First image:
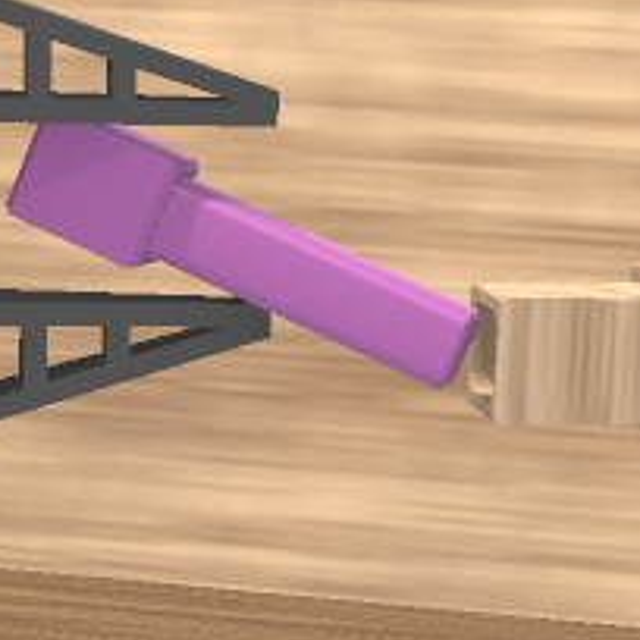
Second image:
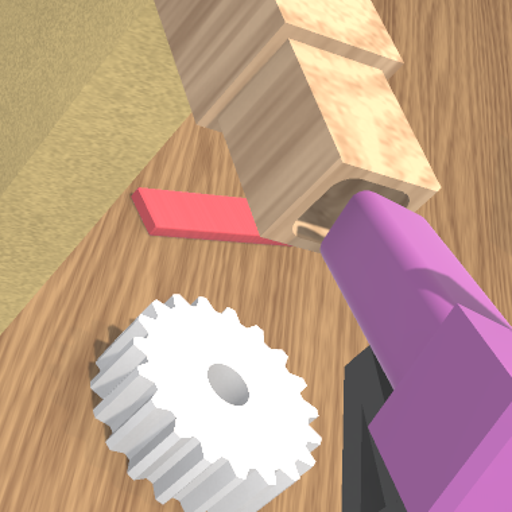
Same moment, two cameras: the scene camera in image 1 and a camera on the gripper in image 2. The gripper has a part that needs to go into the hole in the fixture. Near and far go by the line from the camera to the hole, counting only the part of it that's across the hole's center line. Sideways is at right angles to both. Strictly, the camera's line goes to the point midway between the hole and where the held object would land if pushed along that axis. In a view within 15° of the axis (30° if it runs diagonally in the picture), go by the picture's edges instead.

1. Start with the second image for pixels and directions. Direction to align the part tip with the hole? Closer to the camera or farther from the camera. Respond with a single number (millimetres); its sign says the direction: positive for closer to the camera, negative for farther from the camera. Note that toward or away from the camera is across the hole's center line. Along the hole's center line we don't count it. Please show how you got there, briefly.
The second image: tip at (372, 236), hole at (350, 215)
The first image: tip at (463, 352), hole at (483, 351)
Let g be the gap along the axis, d the offset away from the second image's camera, and s the offset to the right in the second image
s ≈ 1.3 mm
In the second image it looks 3.2 mm out along the axis: 0.81 g + 0.59 d = 3.2
In the first image it looks 2.4 mm out along the axis: 0.97 g - 0.18 d - 0.18 s = 2.4
Solving: g = 3.0 mm, d = 1.4 mm
Answer: 1.4

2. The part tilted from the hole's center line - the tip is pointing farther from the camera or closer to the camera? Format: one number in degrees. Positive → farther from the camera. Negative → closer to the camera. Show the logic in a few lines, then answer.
If it were straight, the part would be seen about 55° from end-on
It's seen about 25° from end-on
Its tail end leans 55 - 25 = 30° closer to the camera, so its tip points farther from the camera
Answer: 30

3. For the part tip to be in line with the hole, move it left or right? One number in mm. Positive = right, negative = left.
-1.3
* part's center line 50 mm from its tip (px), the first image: (86, 178)
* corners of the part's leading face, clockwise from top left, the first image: (473, 322), (482, 317), (453, 382), (443, 388)
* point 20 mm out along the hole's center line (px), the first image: (319, 350)
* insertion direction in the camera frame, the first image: [0.98, -0.02, 0.19]
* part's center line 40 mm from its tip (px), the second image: (481, 401)
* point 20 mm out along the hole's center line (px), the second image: (410, 355)
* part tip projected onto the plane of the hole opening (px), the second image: (364, 217)
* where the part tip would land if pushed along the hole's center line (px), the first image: (487, 352)
